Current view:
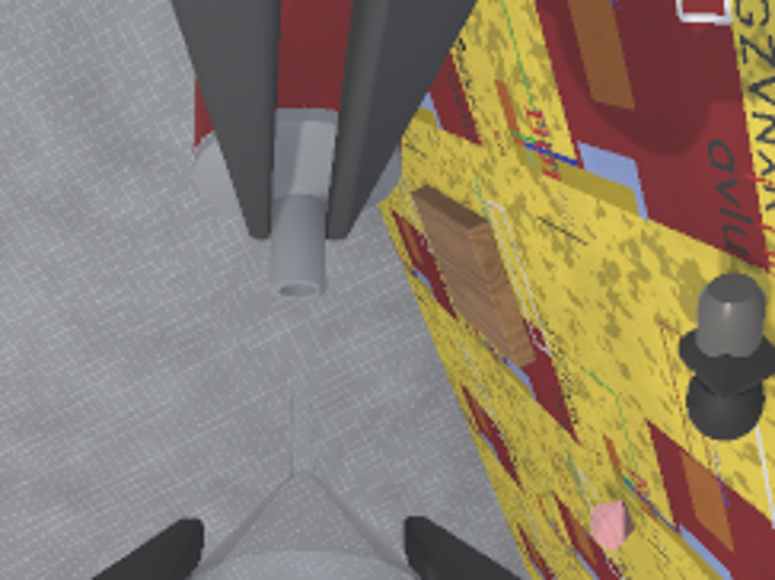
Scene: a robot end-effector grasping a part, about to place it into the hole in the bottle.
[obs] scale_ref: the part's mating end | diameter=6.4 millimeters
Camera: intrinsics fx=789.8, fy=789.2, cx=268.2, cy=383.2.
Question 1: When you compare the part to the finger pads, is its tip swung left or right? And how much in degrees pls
0 degrees
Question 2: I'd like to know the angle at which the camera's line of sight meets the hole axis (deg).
70
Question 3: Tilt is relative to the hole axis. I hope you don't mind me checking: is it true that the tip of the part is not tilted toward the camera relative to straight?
Yes
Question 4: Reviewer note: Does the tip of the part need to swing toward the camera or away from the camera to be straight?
The tip needs to swing 26° toward the camera.
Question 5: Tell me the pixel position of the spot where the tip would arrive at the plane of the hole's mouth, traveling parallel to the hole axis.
(300,303)
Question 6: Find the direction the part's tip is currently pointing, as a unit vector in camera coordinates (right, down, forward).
[0.02, -0.77, 0.64]
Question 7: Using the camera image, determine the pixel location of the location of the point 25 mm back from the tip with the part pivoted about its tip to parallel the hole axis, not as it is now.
(301,484)
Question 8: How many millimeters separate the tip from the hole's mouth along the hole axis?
17 mm
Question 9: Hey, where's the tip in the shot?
(300,374)
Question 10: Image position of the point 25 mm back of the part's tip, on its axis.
(302,466)
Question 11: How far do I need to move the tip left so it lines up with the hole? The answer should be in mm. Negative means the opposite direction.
0
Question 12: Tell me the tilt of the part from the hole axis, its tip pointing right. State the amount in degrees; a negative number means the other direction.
0
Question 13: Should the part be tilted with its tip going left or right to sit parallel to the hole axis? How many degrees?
0 degrees
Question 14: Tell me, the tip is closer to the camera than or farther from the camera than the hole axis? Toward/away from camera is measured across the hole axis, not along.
farther
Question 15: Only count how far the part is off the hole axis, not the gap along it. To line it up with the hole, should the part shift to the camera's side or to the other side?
the camera's side
